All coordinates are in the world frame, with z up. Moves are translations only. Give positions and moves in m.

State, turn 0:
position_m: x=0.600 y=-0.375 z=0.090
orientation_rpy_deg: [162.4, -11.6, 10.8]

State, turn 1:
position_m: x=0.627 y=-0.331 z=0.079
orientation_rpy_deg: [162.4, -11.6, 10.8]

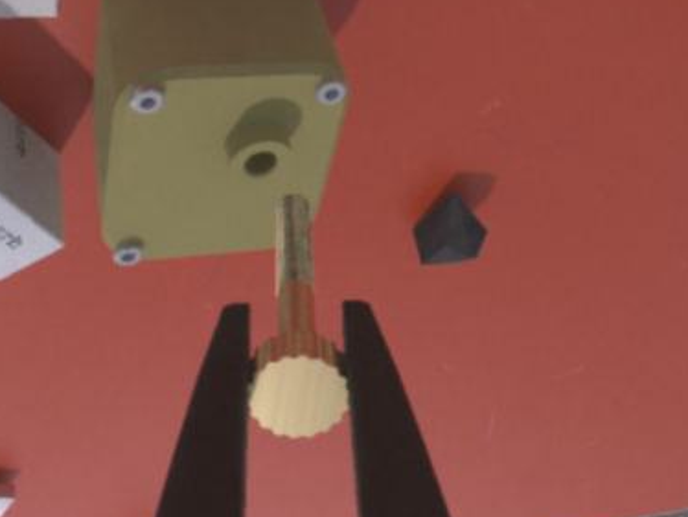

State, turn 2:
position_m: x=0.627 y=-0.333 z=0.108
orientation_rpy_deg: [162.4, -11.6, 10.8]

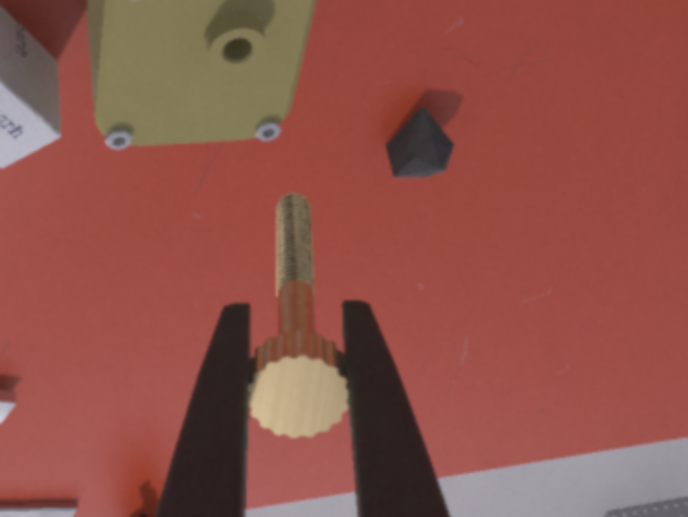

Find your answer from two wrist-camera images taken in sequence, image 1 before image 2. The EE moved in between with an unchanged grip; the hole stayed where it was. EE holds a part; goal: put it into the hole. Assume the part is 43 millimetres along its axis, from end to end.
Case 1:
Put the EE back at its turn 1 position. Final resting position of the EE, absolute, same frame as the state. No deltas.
x=0.627 y=-0.331 z=0.079
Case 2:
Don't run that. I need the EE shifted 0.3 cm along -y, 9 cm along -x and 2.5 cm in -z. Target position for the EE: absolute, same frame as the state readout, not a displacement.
x=0.537 y=-0.336 z=0.083
